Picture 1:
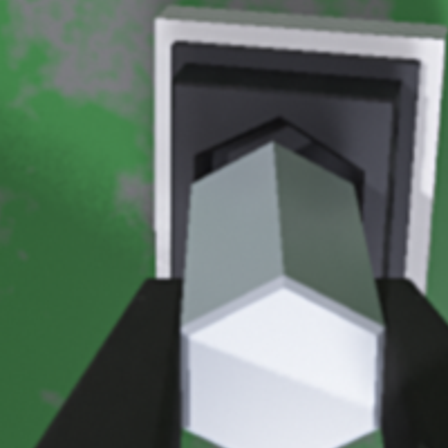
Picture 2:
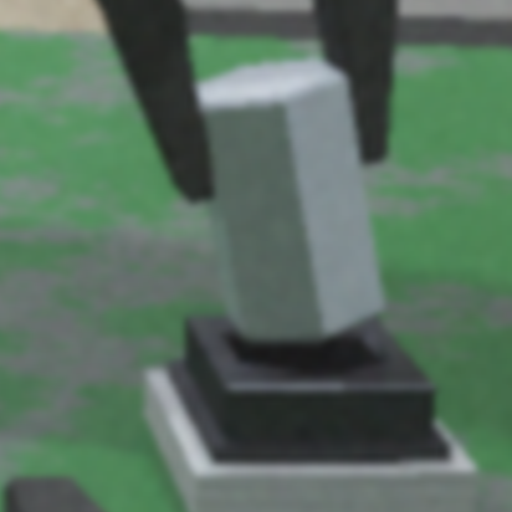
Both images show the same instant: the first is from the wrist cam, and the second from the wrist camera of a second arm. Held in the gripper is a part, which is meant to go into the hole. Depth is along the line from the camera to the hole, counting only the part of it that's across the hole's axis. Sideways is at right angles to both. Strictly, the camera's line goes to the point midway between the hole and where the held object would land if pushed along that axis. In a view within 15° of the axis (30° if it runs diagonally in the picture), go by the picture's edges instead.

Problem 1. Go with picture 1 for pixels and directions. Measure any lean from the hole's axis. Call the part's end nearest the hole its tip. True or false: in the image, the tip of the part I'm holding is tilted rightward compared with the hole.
False
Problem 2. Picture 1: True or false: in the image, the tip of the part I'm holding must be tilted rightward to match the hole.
True
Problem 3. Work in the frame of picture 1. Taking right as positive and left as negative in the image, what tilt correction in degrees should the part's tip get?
12°
